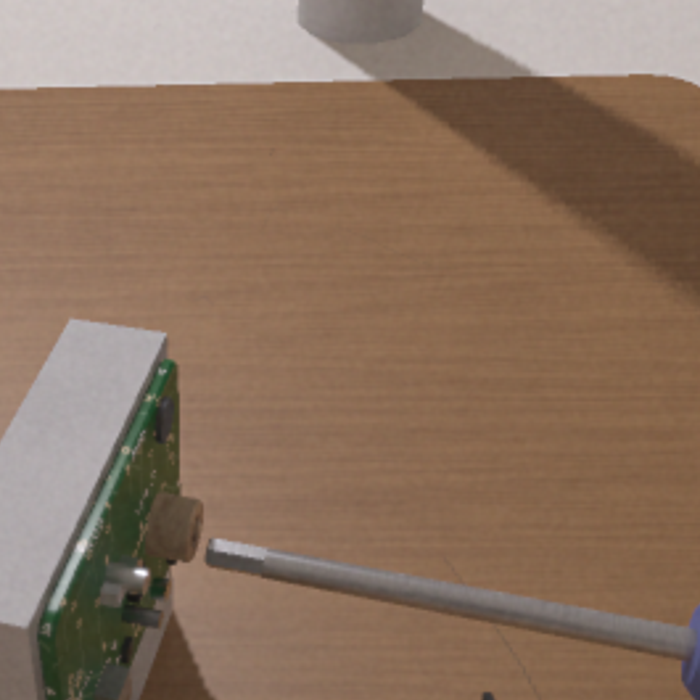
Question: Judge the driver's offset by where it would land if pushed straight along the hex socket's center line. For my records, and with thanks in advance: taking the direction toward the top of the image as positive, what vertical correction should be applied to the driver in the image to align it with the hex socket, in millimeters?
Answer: +3 mm
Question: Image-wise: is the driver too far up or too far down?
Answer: Too far down
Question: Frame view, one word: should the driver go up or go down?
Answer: up
